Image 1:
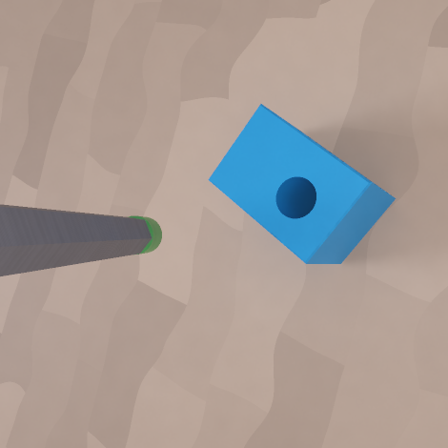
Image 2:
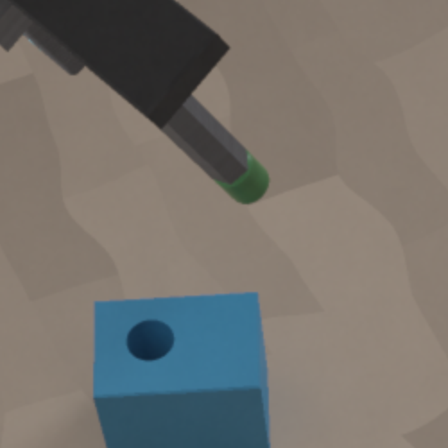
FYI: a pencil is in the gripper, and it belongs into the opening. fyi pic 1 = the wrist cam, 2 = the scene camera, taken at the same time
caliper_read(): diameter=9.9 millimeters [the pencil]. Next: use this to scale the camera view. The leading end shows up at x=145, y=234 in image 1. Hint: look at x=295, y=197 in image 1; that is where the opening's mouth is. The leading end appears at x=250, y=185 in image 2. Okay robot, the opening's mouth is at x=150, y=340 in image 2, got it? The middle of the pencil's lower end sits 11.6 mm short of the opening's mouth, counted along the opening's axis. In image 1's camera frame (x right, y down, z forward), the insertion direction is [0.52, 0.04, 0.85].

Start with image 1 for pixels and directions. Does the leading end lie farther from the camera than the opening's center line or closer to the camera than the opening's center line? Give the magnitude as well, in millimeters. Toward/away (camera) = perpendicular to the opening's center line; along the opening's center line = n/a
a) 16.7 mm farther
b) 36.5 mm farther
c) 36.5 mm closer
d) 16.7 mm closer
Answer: b

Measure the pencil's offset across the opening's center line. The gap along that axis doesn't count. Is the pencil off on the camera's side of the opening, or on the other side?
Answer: the other side

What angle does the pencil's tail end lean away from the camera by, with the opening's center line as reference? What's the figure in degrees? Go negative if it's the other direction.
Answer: -22

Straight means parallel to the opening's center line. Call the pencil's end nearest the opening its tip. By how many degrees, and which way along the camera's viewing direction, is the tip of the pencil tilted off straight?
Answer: 22° away from the camera
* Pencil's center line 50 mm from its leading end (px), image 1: x=73, y=236
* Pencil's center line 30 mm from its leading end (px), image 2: x=196, y=132
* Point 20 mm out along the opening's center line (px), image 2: x=139, y=290
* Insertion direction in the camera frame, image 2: [0.07, 0.46, 0.88]
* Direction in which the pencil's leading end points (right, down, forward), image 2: [0.38, 0.24, 0.89]
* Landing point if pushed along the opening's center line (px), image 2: x=254, y=215
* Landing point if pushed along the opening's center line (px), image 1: x=168, y=236

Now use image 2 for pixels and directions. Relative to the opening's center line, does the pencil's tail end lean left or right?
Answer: Left

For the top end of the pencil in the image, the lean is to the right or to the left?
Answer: left
